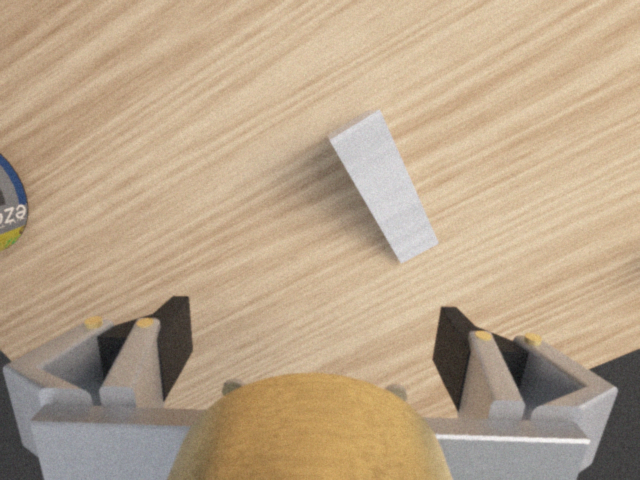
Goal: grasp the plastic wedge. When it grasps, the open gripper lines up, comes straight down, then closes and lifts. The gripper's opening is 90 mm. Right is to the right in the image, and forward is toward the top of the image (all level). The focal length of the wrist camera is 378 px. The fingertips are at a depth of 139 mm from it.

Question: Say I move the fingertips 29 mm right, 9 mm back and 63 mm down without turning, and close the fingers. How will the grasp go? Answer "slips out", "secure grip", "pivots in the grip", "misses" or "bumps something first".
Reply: misses

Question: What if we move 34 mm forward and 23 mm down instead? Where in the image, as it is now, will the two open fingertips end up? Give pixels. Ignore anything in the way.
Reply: (200, 219) and (427, 228)

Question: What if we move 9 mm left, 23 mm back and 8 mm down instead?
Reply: (182, 362) and (404, 370)

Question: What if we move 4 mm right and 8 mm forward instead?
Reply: (199, 305) and (448, 314)

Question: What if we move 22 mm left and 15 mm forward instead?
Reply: (123, 286) and (378, 296)
